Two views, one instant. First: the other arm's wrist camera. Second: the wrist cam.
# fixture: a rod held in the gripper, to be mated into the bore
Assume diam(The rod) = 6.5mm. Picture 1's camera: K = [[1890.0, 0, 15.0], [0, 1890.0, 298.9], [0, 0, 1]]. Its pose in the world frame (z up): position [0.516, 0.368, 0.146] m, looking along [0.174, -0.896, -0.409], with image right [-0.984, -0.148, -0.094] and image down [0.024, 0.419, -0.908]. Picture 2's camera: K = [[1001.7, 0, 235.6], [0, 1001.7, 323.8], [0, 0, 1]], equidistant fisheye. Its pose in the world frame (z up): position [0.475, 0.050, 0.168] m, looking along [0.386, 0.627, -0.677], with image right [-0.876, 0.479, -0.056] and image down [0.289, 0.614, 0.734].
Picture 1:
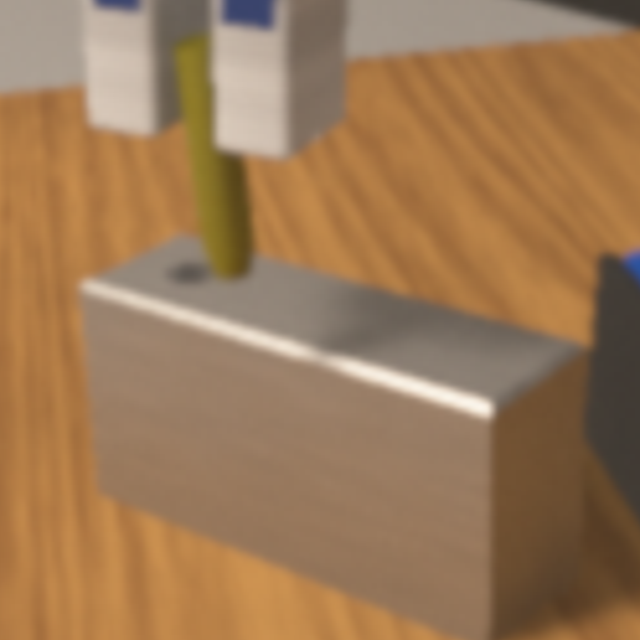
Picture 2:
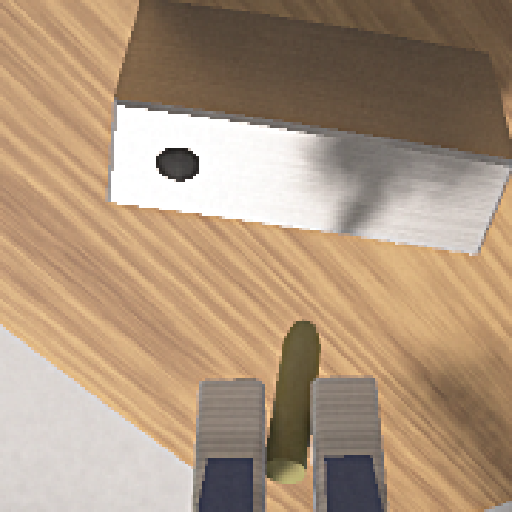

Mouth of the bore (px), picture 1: [192, 273]
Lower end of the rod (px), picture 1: [233, 274]
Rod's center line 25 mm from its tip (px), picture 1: [205, 73]
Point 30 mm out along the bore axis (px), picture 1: [179, 64]
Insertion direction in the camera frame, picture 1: [0.09, 0.91, 0.41]
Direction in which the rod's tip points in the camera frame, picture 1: [0.17, 0.92, 0.36]
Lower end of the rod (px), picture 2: [304, 329]
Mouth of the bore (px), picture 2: [178, 164]
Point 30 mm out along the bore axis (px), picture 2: [157, 296]
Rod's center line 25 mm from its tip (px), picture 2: [287, 450]
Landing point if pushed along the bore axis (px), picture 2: [304, 273]
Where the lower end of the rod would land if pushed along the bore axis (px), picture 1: [238, 374]
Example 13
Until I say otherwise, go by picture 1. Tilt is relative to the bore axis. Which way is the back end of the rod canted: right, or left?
It's canted left.
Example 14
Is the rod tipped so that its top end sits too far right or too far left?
left
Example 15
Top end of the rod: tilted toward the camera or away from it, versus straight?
Away
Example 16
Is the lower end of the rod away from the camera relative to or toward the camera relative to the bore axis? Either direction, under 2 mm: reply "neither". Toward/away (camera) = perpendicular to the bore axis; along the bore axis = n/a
Toward
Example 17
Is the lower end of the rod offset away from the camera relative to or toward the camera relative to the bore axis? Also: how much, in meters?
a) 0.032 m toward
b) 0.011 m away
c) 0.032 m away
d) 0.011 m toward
a
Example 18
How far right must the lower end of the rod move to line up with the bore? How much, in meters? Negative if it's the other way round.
-0.005
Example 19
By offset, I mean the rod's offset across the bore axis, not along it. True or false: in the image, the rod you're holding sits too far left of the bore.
False
